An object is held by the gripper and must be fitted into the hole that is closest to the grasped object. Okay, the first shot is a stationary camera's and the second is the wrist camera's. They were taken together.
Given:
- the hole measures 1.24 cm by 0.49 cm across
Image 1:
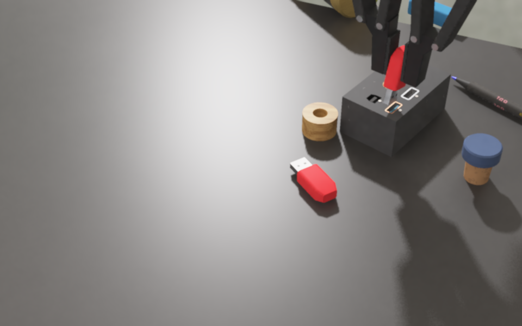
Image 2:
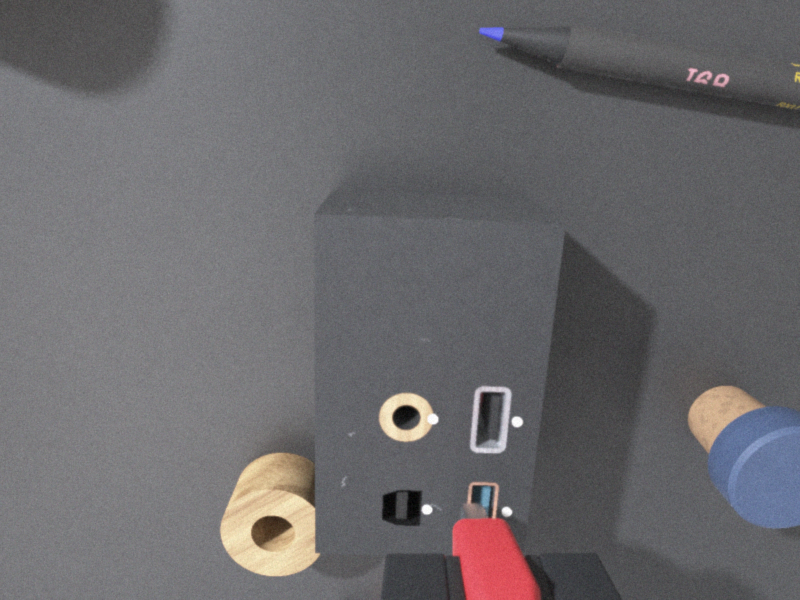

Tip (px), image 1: (389, 102)
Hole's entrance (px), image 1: (393, 107)
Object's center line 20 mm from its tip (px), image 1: (397, 75)
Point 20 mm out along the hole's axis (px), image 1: (396, 83)
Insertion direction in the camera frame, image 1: [0.00, 0.75, 0.66]
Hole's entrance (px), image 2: (481, 510)
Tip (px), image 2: (471, 532)
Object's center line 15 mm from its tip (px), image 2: (483, 569)
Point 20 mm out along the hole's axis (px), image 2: (497, 583)
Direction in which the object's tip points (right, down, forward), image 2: [-0.02, -0.05, 1.00]
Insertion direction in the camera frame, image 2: [-0.01, -0.31, 0.95]
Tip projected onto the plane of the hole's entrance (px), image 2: (468, 517)
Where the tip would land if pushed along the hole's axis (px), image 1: (389, 107)
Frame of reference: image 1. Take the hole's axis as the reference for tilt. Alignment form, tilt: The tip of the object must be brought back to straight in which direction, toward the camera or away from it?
The tip must be brought back 13.2° away from the camera.
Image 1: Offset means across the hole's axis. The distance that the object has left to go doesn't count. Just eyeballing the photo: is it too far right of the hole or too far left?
It's too far left.
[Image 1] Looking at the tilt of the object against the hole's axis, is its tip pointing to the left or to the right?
Left
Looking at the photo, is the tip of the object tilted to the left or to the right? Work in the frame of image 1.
To the left.
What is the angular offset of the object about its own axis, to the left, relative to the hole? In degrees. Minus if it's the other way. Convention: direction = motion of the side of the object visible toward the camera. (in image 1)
-2.3
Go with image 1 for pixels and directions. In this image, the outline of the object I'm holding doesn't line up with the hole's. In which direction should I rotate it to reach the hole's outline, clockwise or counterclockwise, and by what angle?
Clockwise, 2.3°.
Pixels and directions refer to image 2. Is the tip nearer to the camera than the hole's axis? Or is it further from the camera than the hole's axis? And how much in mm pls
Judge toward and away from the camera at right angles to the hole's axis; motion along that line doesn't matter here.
1 mm further
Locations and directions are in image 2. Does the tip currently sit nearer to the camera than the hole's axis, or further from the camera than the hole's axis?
Further
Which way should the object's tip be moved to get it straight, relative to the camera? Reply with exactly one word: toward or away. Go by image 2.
toward
